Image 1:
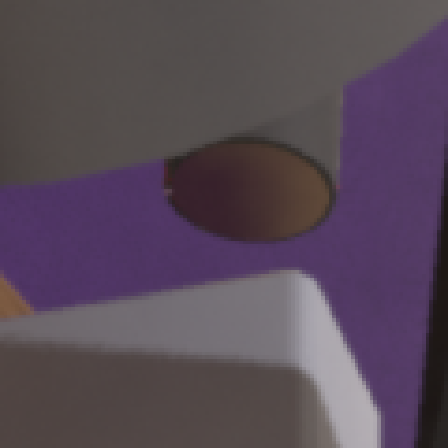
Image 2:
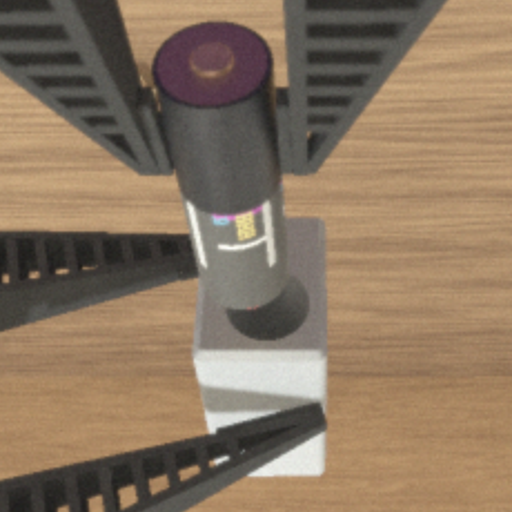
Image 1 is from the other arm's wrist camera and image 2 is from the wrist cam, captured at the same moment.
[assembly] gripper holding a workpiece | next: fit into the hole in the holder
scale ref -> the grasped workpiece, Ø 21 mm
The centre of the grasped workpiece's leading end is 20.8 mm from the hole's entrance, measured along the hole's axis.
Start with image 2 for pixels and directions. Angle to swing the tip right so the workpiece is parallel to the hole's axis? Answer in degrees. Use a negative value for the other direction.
-1

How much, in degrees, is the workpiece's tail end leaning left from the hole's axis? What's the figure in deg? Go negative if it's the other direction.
1

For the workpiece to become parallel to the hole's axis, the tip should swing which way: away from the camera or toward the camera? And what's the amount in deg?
Toward, 4°

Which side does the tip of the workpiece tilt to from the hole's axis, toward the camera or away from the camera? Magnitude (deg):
Away, 4°

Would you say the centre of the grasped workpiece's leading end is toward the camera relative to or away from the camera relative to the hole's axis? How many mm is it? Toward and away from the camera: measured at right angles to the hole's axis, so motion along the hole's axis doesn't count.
Toward, 3 mm

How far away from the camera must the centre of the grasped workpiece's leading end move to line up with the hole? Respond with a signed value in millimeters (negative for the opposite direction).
3
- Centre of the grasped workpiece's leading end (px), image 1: (249, 194)
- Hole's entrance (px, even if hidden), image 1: (227, 366)
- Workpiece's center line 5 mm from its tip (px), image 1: (252, 159)
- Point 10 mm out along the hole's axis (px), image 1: (228, 295)
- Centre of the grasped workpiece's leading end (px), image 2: (244, 270)
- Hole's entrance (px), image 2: (267, 304)
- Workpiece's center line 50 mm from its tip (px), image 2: (223, 136)
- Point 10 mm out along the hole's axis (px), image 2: (266, 282)
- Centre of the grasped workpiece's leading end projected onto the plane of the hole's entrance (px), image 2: (249, 317)
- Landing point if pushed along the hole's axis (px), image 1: (247, 341)

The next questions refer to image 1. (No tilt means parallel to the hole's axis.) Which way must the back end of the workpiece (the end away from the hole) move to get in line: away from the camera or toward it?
Away from the camera

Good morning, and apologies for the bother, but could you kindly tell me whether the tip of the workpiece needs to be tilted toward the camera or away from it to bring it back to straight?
Toward
